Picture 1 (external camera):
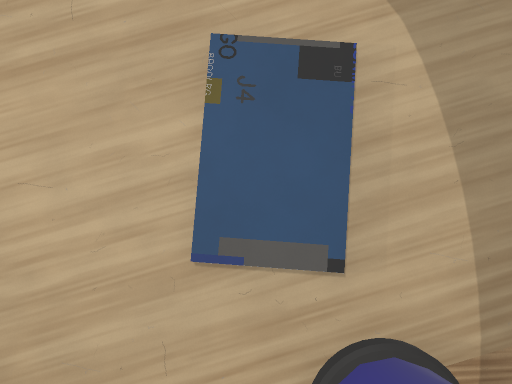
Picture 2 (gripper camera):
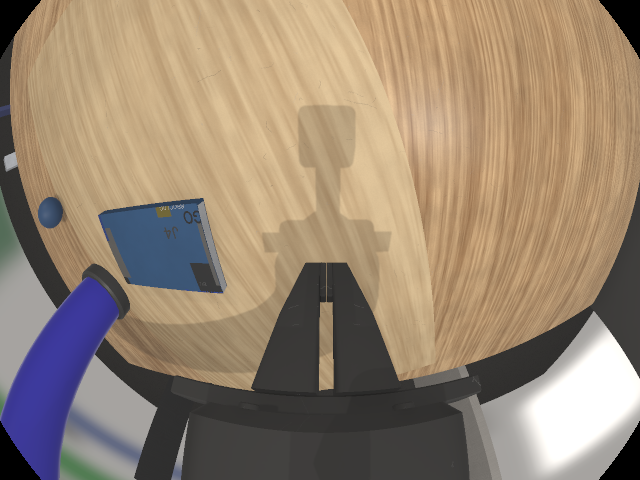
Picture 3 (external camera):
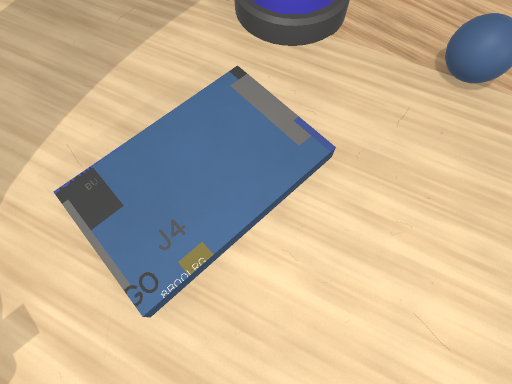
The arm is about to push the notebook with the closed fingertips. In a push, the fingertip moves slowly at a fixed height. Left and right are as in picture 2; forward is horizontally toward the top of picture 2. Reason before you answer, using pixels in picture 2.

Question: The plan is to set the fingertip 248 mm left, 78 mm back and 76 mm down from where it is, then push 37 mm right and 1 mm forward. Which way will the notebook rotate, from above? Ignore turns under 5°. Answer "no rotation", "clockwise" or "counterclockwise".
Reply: Center of mass: (154, 249)
Path: (118, 271) to (136, 273)
Looking along the push, its line passes 32 mm right of the center of mass.
Pushing on the right turns it counterclockwise.
Answer: counterclockwise
